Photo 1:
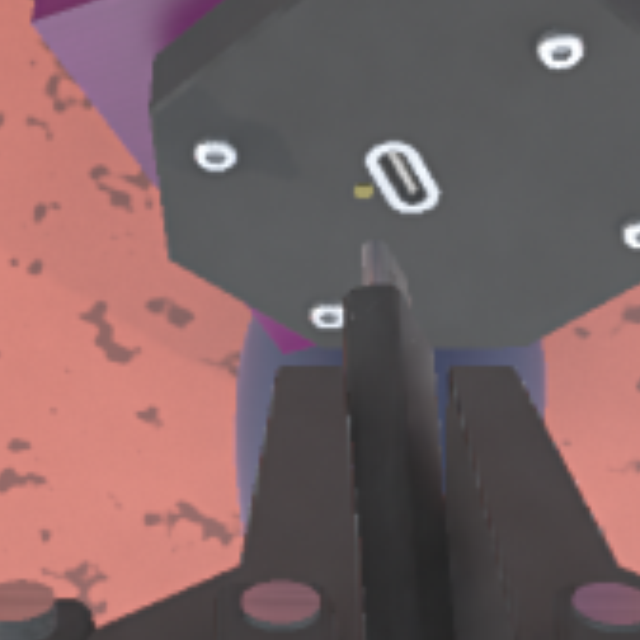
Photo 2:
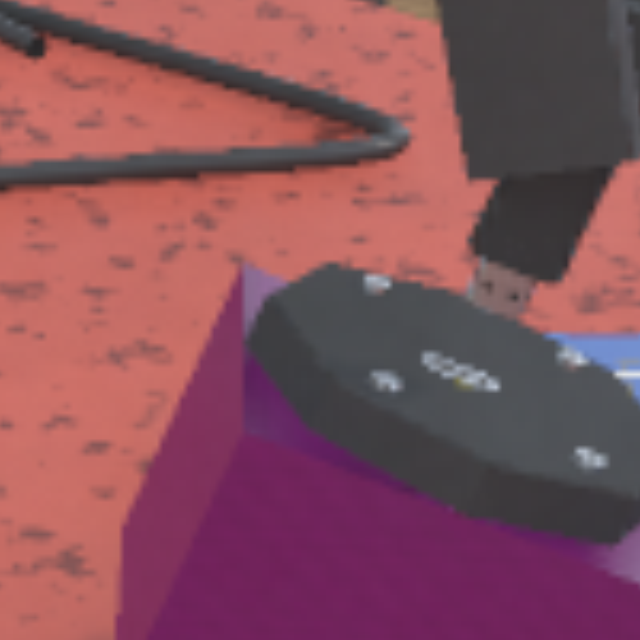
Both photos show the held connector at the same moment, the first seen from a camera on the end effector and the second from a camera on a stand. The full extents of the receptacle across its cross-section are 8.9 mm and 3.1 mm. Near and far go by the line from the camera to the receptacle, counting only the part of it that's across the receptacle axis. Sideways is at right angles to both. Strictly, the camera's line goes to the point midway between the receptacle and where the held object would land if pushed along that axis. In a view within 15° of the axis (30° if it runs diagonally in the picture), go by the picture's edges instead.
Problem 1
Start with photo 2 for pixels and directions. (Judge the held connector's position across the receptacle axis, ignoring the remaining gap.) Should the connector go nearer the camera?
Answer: No
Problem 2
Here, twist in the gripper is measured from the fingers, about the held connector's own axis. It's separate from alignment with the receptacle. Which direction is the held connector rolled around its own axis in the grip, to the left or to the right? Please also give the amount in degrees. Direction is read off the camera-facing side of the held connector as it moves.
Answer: 21.1° right
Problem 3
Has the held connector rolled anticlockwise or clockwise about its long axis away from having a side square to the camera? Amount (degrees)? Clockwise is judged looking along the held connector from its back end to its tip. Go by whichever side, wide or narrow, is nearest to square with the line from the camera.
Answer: Unclear from this view: probably between 23.0° clockwise and 25.0° anticlockwise. I'd look again from closer, or from another side.
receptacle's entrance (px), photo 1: (403, 178)
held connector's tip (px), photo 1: (385, 264)
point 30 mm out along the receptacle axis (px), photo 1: (420, 435)
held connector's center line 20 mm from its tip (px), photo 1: (394, 445)
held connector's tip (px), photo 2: (490, 309)
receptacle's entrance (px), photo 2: (460, 372)
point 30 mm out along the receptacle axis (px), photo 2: (553, 179)
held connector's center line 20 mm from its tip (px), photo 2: (553, 179)
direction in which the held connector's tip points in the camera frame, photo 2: [-0.33, 0.85, 0.41]
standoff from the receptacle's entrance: 10.7 mm
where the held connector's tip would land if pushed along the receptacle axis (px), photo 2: (457, 377)
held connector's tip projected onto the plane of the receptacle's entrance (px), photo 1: (380, 181)
